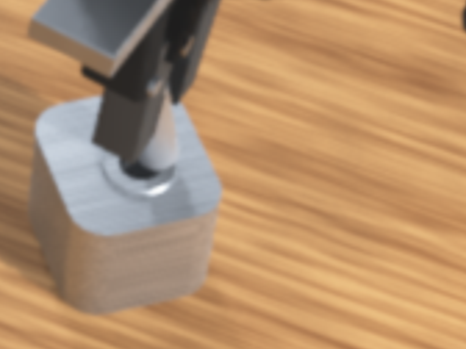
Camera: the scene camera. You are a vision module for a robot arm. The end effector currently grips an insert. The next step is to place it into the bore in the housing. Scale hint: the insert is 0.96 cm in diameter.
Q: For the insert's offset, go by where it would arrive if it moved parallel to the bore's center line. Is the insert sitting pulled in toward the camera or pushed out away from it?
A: Pushed out away from the camera, 2 mm.

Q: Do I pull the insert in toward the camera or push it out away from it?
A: Pull it in toward the camera, 2 mm.

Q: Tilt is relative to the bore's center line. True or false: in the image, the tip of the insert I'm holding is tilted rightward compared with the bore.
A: True

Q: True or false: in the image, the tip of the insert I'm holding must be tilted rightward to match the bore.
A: False

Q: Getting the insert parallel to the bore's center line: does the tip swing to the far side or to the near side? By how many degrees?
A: near side, 6 degrees
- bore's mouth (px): (140, 163)
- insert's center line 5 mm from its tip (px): (156, 140)
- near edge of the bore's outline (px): (137, 180)
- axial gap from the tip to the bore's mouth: 2 mm
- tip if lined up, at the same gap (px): (141, 156)
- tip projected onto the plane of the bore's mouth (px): (157, 160)
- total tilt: 12 degrees
